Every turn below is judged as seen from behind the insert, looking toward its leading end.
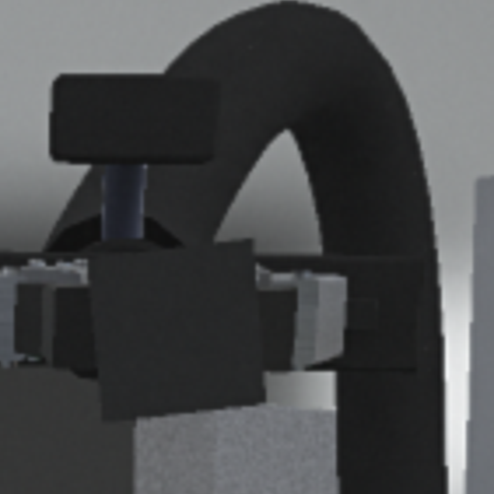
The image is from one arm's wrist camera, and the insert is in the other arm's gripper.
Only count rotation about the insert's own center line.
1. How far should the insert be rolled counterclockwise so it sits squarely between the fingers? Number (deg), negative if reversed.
8

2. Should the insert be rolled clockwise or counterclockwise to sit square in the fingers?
Counterclockwise
